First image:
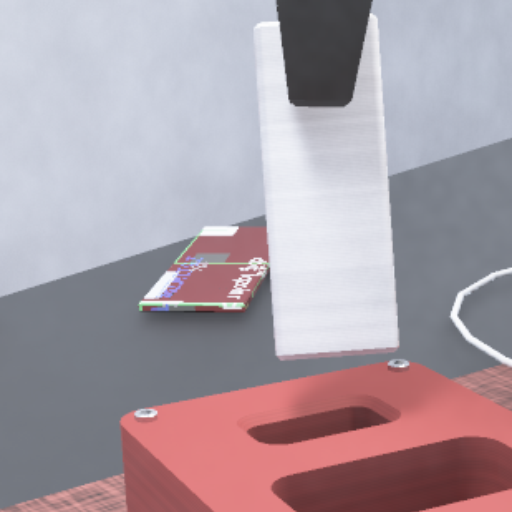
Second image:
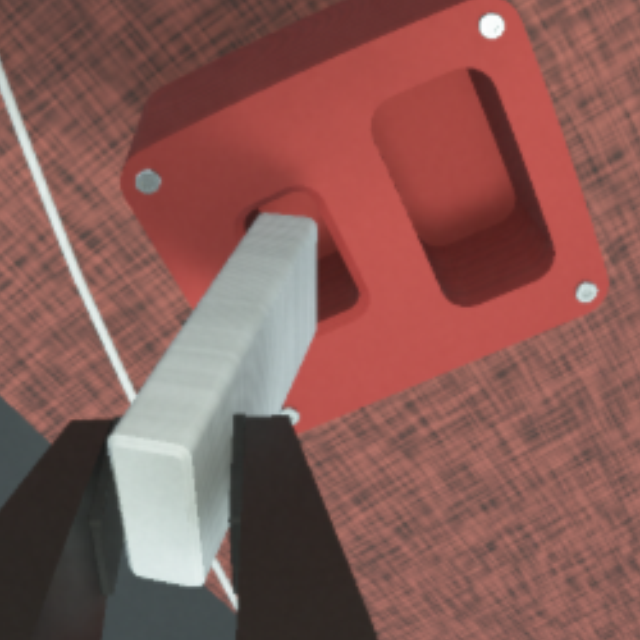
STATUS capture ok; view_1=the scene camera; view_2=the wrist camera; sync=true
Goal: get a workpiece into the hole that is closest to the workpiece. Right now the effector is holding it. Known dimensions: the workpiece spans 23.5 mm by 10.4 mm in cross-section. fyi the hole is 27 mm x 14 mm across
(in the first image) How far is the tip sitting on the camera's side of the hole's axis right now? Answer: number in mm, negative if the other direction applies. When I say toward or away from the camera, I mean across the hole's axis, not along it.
-3.6
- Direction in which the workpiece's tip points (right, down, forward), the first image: [0.07, 1.00, 0.04]
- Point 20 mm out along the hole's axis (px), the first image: (316, 319)
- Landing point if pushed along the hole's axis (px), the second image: (285, 247)
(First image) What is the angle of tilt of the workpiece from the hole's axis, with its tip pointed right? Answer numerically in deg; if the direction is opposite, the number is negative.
3
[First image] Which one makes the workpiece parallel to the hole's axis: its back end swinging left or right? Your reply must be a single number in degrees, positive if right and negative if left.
3
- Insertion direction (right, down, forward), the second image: [-0.06, -0.60, 0.80]
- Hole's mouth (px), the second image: (303, 265)
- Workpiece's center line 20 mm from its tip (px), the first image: (329, 252)
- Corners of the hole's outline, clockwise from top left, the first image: (240, 420), (362, 395), (398, 416), (271, 443)
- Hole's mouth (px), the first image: (319, 418)
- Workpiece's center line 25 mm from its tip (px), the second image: (246, 349)
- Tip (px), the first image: (336, 356)
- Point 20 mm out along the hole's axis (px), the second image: (311, 316)
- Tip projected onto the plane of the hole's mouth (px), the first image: (337, 411)
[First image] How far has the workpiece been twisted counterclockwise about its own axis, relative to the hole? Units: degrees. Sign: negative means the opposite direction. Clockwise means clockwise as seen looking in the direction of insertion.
-25
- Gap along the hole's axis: 11.4 mm
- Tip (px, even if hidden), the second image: (288, 274)
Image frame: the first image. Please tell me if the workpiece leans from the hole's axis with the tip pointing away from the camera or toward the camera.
Toward
